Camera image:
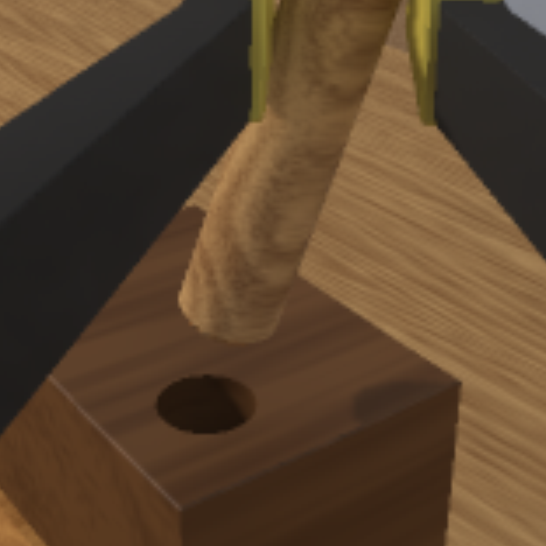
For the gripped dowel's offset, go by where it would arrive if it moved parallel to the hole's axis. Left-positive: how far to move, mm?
2.5 mm

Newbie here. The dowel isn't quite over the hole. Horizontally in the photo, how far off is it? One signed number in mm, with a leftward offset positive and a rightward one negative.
-2.5 mm

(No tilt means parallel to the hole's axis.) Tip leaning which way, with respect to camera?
Away from the camera.

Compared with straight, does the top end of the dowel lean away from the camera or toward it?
toward

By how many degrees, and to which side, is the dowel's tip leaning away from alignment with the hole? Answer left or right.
17 degrees, left

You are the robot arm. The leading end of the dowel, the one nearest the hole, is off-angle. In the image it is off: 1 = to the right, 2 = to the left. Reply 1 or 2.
2

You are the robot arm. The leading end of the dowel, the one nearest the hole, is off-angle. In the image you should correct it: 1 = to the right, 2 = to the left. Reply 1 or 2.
1

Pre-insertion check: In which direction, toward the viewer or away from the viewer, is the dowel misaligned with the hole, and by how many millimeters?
Away from the viewer, 1.3 mm

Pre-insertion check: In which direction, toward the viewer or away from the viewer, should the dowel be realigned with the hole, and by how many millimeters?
Toward the viewer, 1.3 mm
